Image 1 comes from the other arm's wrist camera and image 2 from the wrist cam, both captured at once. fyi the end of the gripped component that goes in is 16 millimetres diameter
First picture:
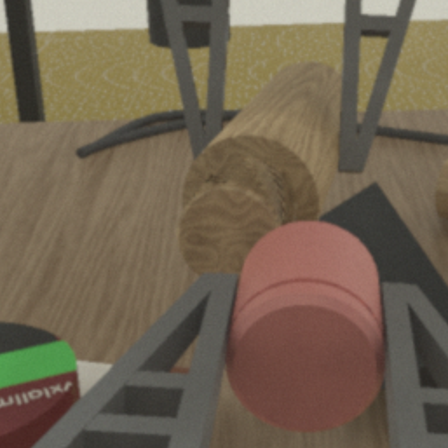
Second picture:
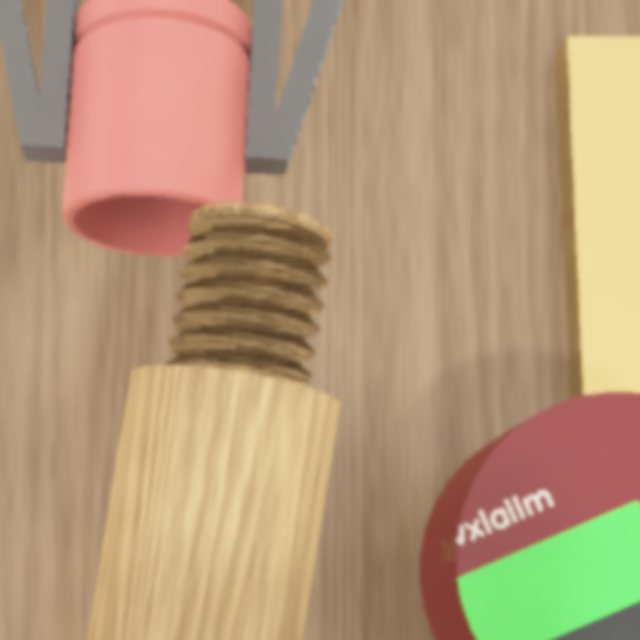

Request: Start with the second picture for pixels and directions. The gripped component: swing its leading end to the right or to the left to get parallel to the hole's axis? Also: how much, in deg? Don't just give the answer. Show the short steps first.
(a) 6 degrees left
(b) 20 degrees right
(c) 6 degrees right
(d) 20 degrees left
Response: Leading end at (262, 224)
30 mm back along its center line: (216, 502)
If it were straight, that would be at (245, 502)
The difference has a component of 28.1 px to the left
At about 9.49 px/mm, that's 28.1 / 9.49 = 3.0 mm
Its back end leans asin(3.0 / 30) = 6° that way, so its leading end points to the right
Final answer: a
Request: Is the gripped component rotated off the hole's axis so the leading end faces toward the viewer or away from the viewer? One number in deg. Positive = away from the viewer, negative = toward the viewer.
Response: -5
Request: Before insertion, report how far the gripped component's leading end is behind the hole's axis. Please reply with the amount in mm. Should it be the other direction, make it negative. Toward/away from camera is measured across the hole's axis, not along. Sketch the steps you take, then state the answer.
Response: The second picture: leading end at (262, 224), hole at (151, 226)
The first picture: leading end at (228, 238), hole at (309, 283)
Let g be the gap along the axis, d the offset away from the second picture's camera, and s the offset to the right in the second picture
s ≈ 12.1 mm
In the second picture it looks -1.0 mm out along the axis: 0.94 g + 0.35 d - 0.02 s = -1.0
In the first picture it looks 5.8 mm out along the axis: 0.44 g - 0.9 d - 0.01 s = 5.8
Solving: g = 1.4 mm, d = -5.9 mm
Final answer: -5.9
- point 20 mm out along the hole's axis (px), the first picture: (312, 229)
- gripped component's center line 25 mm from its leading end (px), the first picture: (257, 191)
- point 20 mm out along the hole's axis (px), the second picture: (139, 402)
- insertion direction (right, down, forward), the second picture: [0.06, -0.99, 0.10]
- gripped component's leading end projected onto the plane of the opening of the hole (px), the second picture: (262, 213)
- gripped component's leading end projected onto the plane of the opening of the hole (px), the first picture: (227, 241)
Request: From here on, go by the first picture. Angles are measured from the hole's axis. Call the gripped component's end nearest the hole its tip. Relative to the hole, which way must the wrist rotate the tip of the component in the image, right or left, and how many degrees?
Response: Right, 6 degrees
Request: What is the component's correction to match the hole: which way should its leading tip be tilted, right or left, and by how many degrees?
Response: Right, 6 degrees
